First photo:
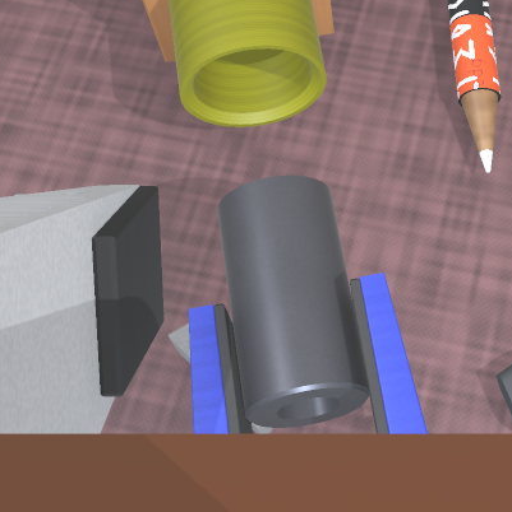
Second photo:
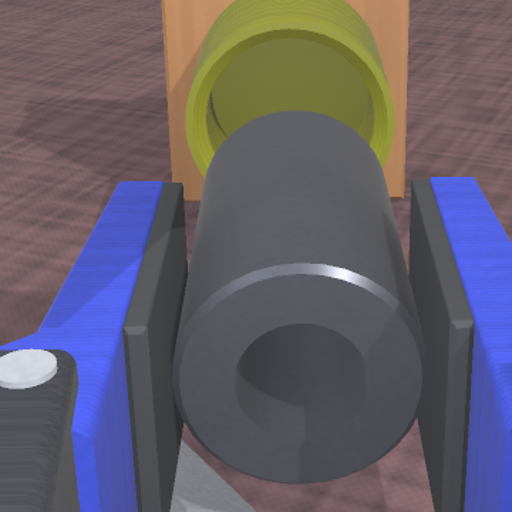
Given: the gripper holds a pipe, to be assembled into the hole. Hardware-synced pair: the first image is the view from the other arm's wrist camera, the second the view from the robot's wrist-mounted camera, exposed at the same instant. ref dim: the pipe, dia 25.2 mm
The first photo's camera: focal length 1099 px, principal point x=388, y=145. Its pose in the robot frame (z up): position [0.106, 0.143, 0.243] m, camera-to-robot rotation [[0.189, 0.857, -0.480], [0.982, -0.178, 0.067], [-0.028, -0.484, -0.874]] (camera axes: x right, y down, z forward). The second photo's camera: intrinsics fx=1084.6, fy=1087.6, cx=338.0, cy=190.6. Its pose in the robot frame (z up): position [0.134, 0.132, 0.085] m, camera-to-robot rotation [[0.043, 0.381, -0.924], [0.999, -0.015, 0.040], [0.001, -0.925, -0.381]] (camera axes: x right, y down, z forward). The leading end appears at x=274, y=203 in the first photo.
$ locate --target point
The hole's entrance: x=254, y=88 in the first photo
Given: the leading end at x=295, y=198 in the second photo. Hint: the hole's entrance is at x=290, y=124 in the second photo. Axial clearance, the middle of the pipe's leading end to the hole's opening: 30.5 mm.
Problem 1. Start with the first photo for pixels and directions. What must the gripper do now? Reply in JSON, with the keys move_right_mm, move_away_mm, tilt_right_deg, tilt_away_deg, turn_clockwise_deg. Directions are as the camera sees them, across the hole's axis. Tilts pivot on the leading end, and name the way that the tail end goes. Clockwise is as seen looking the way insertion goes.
{"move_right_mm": -0.6, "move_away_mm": -0.1, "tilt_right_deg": 0, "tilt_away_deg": 0, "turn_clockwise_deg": 0}
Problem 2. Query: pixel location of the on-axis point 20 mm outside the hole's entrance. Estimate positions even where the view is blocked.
x=265, y=162
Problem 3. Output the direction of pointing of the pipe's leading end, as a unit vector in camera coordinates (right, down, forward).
[-0.20, -0.86, 0.48]
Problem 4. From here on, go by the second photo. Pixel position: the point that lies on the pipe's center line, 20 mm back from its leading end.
x=297, y=262
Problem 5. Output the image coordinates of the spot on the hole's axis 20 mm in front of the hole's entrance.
x=290, y=169
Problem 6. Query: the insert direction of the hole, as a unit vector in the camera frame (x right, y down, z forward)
[-0.04, -0.38, 0.92]
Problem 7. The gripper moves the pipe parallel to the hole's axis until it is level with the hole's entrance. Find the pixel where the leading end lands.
x=294, y=125
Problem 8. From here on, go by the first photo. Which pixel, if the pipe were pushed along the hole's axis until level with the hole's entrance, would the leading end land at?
x=256, y=88
